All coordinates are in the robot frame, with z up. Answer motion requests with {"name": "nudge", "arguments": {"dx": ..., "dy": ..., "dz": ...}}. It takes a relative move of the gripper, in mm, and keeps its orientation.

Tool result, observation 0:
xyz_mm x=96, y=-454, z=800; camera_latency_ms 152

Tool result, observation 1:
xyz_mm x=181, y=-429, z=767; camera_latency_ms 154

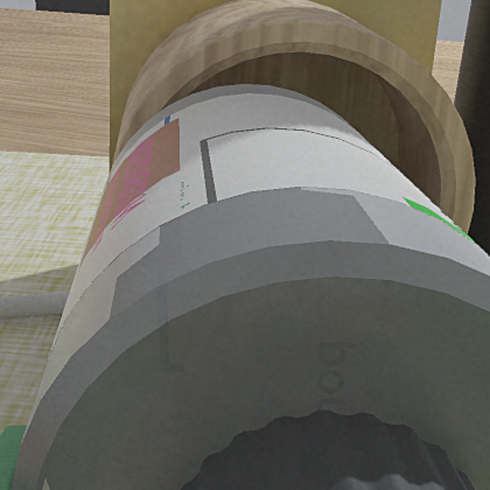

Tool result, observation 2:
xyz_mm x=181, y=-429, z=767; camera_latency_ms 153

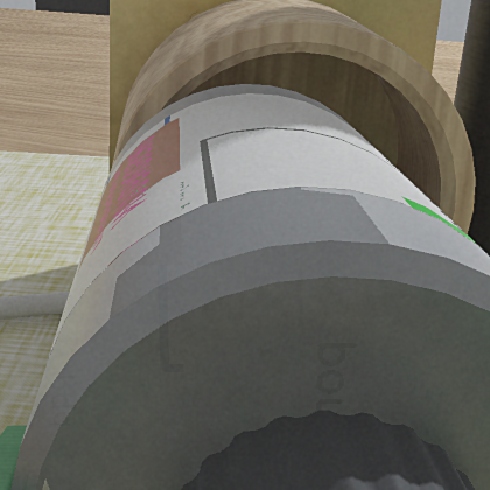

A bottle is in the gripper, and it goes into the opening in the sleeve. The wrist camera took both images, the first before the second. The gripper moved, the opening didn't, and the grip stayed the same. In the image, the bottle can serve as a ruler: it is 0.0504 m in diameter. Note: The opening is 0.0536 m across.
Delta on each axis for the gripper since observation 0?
x=85, y=25, z=-33
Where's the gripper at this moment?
x=181, y=-429, z=767
